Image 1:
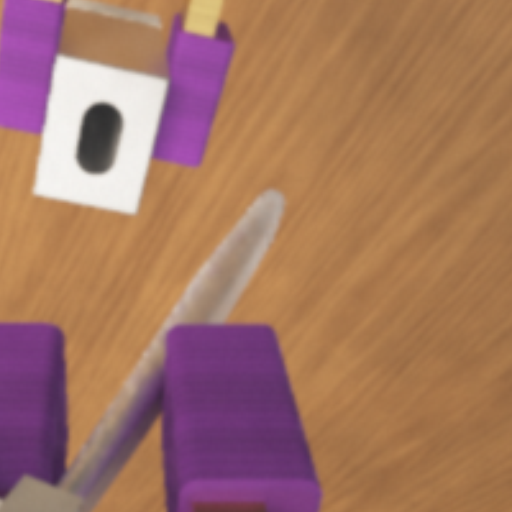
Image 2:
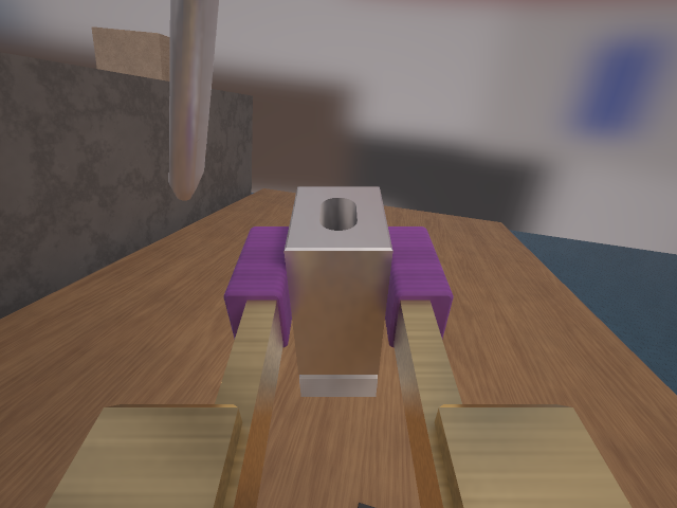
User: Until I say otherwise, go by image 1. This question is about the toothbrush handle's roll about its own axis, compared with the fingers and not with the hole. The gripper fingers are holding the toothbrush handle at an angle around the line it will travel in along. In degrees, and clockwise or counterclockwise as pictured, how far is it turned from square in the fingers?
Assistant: 15 degrees, clockwise
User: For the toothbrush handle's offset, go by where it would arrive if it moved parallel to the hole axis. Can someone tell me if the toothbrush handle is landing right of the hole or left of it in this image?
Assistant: It's landing right of it.
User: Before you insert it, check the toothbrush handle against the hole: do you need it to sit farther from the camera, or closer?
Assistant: Closer
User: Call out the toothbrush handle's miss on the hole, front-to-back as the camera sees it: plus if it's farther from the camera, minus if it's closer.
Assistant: +18.9 mm
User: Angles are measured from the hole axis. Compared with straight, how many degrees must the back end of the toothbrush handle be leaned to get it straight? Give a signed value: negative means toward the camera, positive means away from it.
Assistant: +15°
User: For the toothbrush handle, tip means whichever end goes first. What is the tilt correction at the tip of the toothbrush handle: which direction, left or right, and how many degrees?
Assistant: Left, 14°
